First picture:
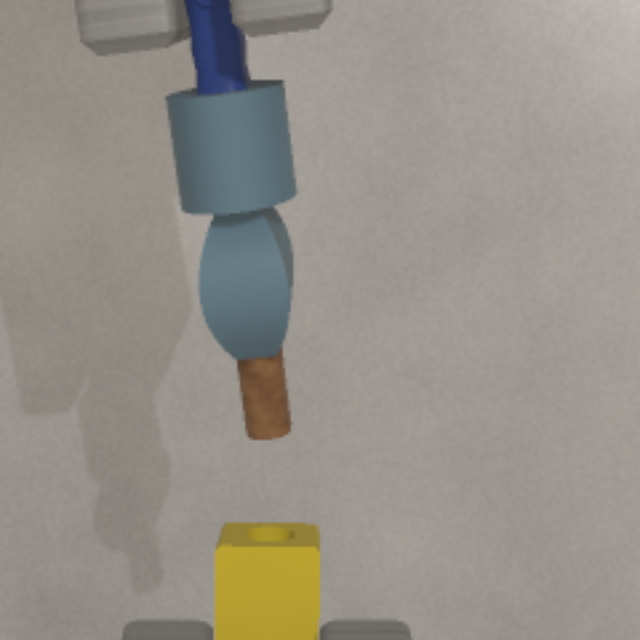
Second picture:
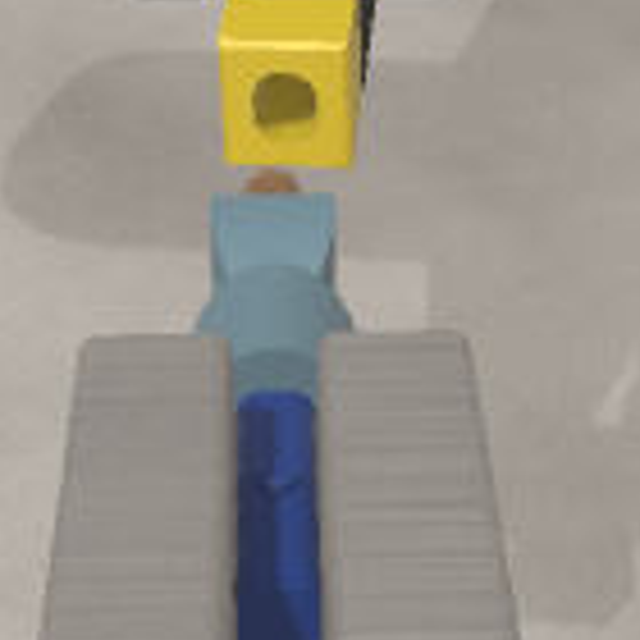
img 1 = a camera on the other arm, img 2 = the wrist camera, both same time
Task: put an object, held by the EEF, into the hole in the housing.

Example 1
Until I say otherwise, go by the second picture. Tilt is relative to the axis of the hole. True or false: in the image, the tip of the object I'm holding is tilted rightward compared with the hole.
False

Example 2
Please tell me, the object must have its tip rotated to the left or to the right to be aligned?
To the right.

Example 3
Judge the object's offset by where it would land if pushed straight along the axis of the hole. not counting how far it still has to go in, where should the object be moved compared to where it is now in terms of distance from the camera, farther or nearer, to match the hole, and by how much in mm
nearer, 1.5 mm

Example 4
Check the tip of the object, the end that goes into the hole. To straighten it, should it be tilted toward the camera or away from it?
Toward the camera
